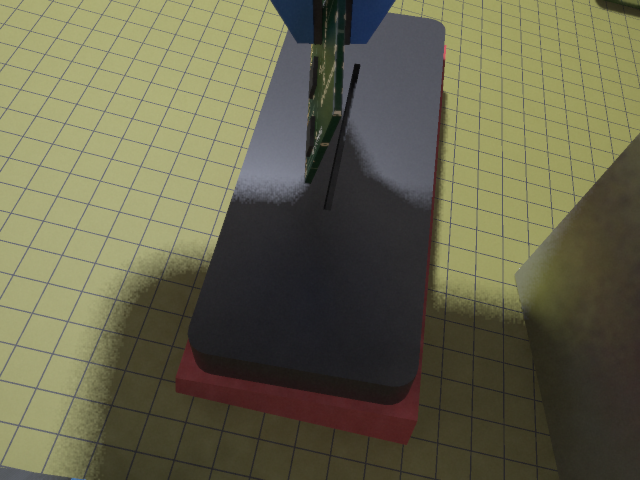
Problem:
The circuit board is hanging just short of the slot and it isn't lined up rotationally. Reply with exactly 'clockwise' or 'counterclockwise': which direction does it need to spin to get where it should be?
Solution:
clockwise
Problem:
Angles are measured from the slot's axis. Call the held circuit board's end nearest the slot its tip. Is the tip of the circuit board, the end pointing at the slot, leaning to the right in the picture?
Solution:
No
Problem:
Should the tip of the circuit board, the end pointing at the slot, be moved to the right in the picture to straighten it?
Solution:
Yes
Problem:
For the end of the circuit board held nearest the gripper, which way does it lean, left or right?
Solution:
right
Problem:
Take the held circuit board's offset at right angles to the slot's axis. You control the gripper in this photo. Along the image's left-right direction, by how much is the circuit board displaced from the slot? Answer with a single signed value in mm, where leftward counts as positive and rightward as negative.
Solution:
+9.1 mm
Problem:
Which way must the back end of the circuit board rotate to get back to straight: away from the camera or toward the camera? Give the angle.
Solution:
Away from the camera, 24°
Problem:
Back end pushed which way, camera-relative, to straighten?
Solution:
Away from the camera.
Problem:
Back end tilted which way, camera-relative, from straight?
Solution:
Toward the camera.
